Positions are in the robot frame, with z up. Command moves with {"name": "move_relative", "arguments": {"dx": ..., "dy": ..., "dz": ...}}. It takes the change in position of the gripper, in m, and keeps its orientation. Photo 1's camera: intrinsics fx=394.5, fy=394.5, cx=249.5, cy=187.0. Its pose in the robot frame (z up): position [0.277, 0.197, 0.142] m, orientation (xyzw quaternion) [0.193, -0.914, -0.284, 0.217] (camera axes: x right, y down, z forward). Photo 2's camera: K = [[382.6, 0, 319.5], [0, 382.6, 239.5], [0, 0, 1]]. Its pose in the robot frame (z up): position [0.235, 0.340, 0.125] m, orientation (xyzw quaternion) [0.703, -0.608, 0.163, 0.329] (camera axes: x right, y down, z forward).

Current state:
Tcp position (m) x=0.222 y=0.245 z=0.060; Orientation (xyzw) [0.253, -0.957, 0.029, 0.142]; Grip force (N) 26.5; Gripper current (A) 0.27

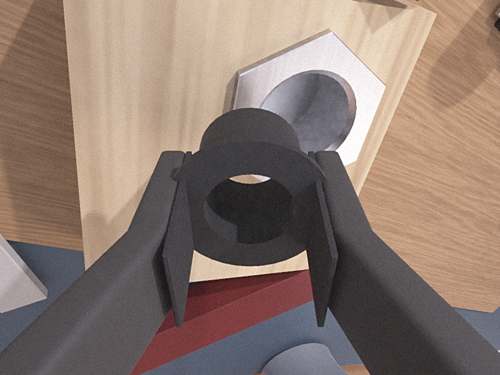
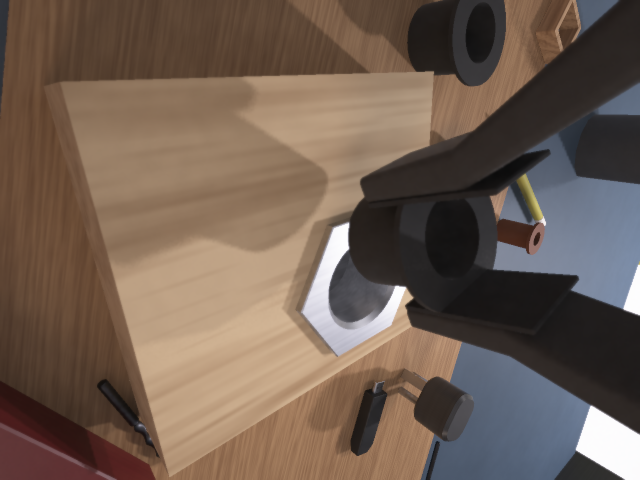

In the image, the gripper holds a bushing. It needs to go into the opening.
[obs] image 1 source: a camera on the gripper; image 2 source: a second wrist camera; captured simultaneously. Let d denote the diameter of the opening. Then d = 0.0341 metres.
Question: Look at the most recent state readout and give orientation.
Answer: [0.253, -0.957, 0.029, 0.142]
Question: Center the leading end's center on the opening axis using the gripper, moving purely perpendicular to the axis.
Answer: {"name": "move_relative", "arguments": {"dx": -0.021, "dy": -0.011, "dz": 0.000}}
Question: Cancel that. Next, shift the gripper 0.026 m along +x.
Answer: {"name": "move_relative", "arguments": {"dx": 0.026, "dy": 0.000, "dz": 0.000}}
